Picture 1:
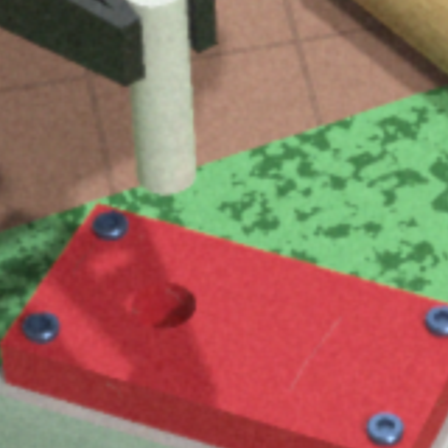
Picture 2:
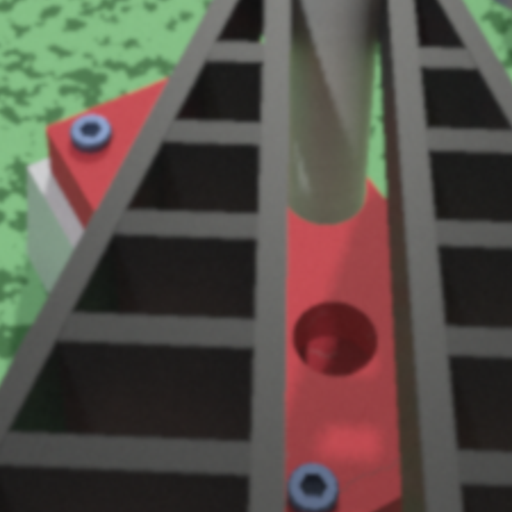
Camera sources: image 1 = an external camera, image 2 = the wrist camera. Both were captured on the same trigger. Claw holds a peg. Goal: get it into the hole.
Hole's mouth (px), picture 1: (163, 305)
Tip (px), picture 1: (166, 173)
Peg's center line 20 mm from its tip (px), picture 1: (160, 87)
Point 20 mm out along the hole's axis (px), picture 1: (158, 226)
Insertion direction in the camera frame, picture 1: [-0.05, 0.70, 0.71]
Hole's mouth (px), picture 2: (335, 338)
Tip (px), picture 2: (324, 191)
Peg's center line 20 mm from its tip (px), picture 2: (330, 81)
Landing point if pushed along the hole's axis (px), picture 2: (316, 338)
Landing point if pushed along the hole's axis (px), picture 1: (175, 298)

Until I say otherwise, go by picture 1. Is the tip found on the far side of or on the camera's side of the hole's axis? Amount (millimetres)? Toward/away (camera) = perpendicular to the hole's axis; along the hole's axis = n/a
1.5 mm to the far side

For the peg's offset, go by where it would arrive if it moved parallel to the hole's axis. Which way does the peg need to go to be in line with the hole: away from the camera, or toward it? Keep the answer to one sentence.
It needs to go toward the camera.

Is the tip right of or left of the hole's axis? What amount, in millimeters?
2.1 mm right

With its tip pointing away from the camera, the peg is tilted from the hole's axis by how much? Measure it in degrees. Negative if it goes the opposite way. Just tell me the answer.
0.0
